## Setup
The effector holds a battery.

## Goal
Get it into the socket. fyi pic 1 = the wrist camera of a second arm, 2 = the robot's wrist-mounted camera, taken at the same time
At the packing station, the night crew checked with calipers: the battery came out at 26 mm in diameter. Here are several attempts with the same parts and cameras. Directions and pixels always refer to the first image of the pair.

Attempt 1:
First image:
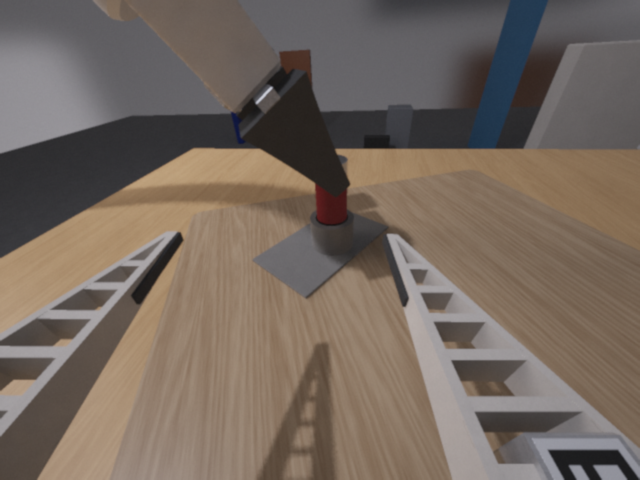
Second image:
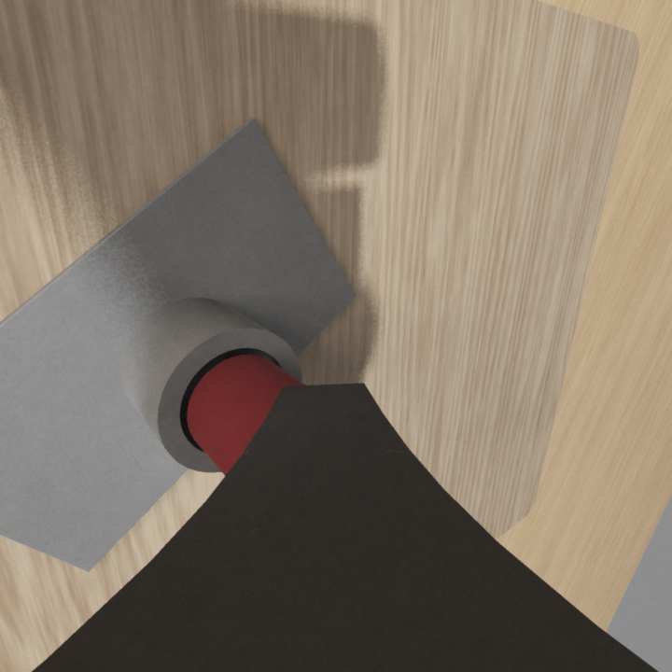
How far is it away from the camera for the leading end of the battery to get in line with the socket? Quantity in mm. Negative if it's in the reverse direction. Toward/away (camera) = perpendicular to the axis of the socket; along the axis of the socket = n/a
0.0

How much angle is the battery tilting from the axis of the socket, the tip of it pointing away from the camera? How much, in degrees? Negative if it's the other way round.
0

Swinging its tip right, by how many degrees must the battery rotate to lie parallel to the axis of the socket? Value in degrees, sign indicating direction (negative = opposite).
0

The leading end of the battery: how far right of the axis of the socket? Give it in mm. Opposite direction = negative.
0.0

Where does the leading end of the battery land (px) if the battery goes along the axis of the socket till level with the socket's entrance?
(331, 217)

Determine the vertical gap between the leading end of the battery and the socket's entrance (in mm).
0.8

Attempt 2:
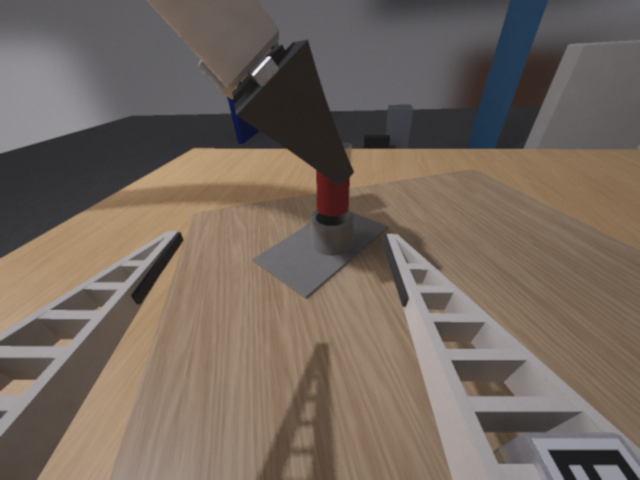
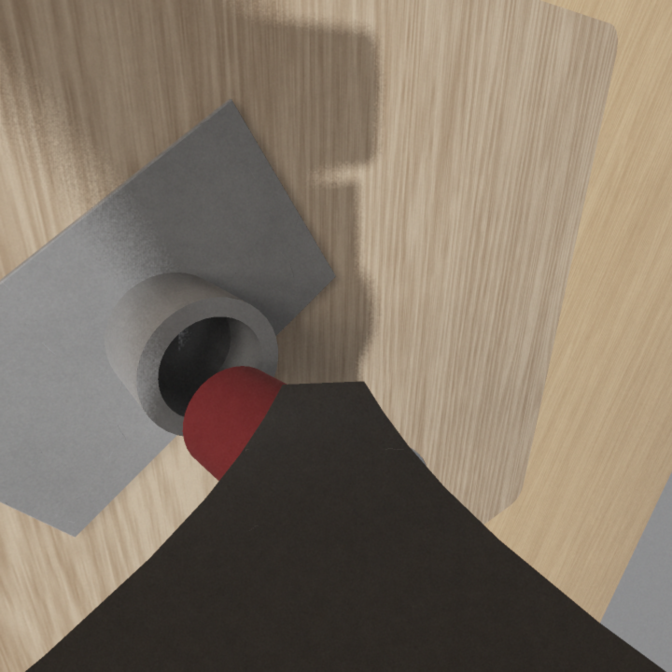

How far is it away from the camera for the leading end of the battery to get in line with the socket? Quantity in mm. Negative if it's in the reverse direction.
7.6

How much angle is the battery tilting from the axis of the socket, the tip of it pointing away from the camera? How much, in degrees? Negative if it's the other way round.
-5

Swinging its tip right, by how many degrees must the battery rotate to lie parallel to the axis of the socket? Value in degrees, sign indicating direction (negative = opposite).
2

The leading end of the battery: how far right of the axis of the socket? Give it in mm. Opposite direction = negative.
0.8

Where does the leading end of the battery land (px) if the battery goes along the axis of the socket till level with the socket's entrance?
(332, 221)

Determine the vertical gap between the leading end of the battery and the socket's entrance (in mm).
12.2

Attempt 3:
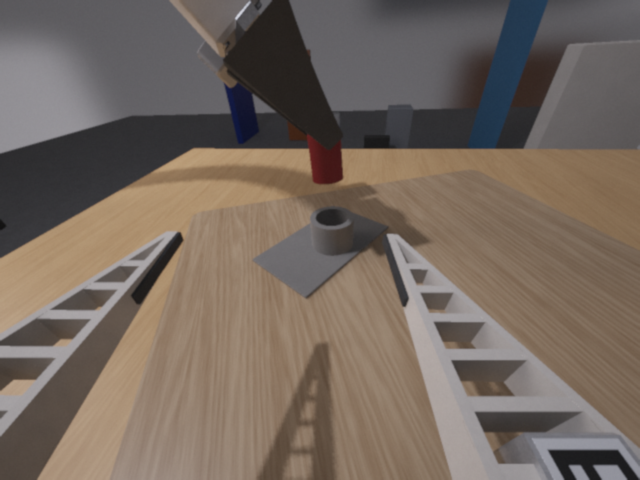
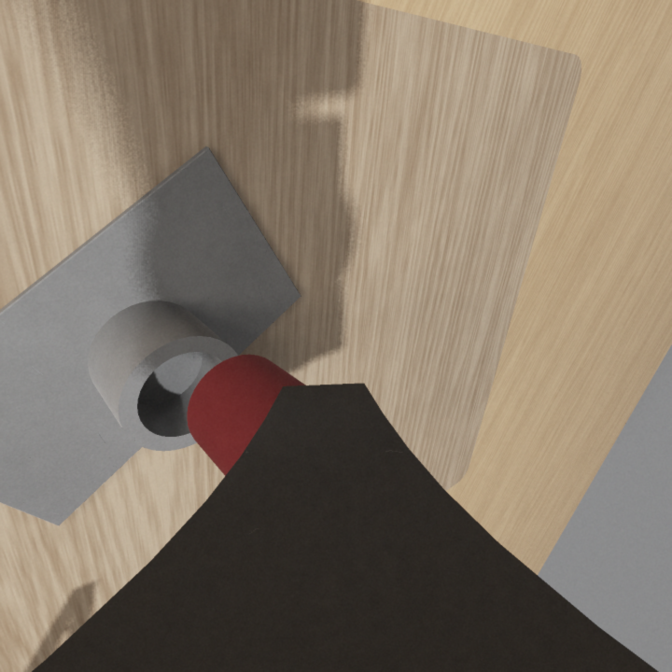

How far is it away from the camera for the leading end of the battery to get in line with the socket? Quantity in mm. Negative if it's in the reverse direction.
-13.8

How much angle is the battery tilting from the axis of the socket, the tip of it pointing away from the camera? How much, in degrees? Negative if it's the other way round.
-6

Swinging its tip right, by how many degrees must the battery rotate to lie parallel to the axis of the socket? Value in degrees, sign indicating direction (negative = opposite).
-3

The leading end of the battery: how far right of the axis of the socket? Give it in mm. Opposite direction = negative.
-2.4

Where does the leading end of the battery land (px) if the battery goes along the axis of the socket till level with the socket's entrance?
(328, 209)

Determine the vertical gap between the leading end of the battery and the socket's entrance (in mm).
28.7

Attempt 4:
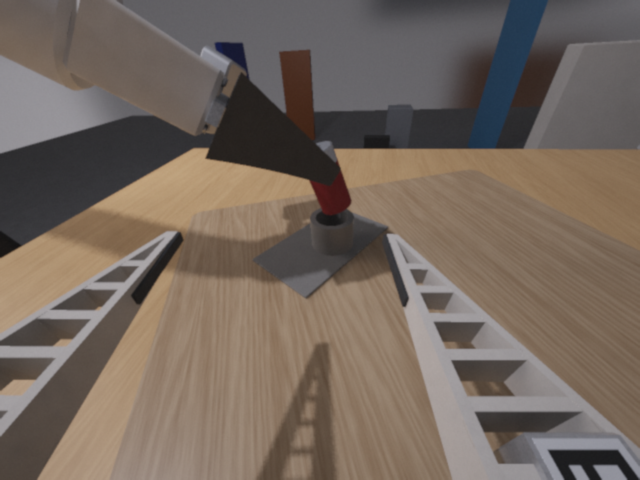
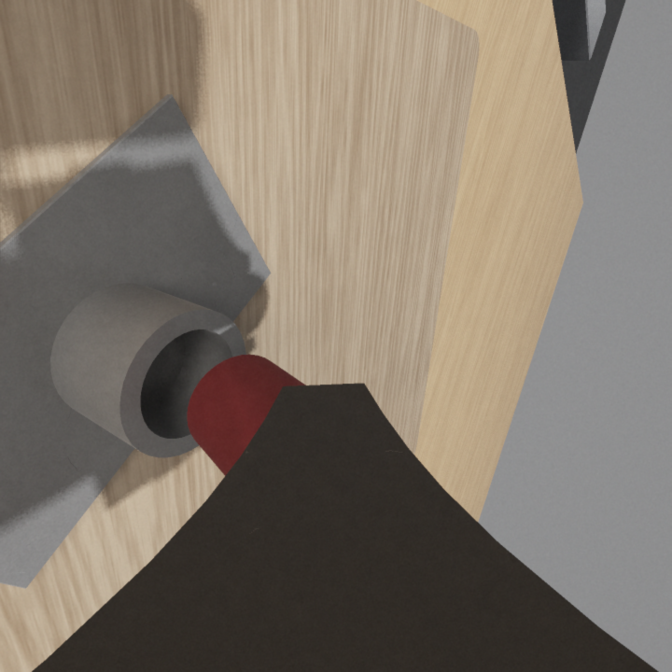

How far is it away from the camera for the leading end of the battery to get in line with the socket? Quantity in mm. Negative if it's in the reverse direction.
1.5

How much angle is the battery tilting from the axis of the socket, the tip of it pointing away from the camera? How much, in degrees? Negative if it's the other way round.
2

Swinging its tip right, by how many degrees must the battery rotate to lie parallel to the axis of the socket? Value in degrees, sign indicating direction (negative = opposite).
-18

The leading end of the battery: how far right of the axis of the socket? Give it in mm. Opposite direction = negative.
4.5

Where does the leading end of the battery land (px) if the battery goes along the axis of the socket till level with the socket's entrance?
(337, 217)

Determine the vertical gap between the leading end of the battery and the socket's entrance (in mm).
12.1

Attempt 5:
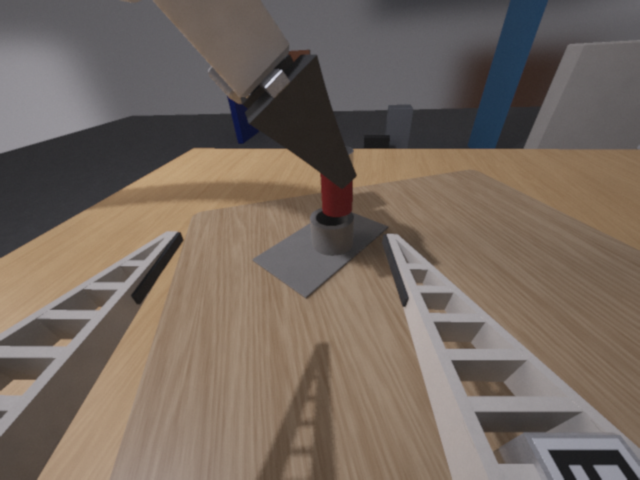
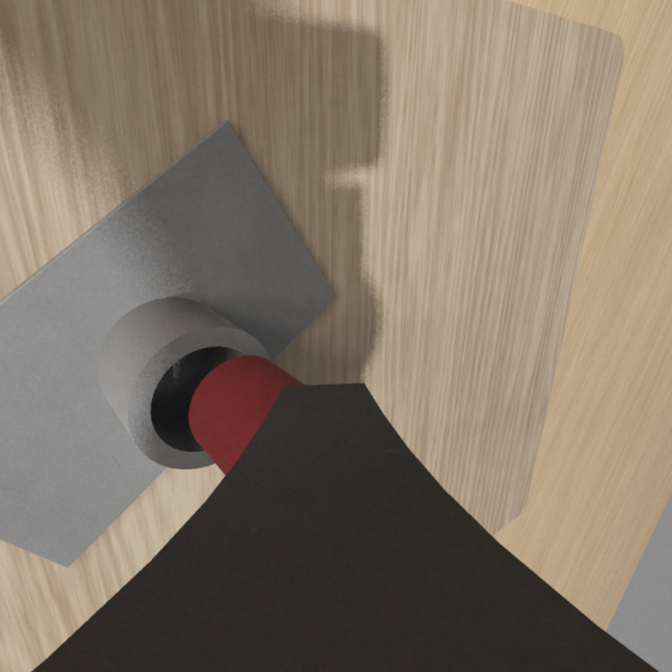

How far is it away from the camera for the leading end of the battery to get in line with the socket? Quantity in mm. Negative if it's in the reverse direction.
-1.6

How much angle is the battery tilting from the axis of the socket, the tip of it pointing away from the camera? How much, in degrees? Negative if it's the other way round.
0

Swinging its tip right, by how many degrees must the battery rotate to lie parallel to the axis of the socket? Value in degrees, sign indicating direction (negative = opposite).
-1

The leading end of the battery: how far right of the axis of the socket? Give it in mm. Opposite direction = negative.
4.9

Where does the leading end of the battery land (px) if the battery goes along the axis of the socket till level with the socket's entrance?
(337, 216)

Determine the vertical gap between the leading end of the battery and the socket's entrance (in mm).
6.6
